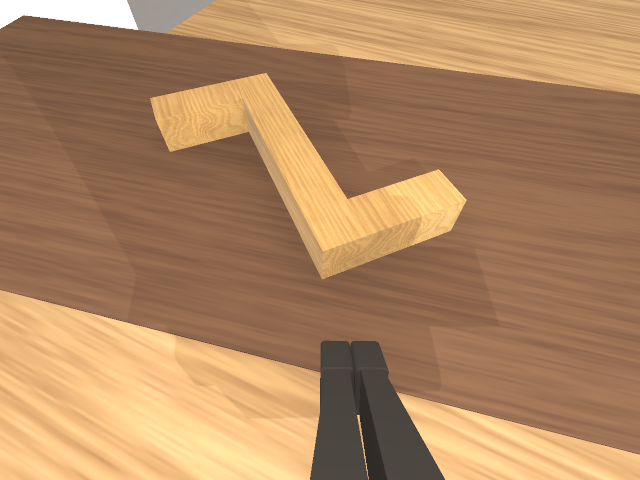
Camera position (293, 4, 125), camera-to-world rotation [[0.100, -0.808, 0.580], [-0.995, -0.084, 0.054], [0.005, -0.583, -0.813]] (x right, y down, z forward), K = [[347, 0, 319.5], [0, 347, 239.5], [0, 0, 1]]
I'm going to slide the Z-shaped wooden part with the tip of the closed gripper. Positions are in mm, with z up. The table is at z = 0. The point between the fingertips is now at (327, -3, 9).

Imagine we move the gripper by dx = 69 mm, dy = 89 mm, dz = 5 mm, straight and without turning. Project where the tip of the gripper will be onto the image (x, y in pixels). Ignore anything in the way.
(158, 180)

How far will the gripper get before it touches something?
All the way

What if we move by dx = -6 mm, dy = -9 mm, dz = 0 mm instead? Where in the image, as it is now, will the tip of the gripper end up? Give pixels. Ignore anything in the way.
(378, 384)

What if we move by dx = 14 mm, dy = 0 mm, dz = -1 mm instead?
(351, 321)

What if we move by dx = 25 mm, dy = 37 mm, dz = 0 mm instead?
(255, 283)

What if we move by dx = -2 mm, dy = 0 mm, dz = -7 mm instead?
(347, 375)
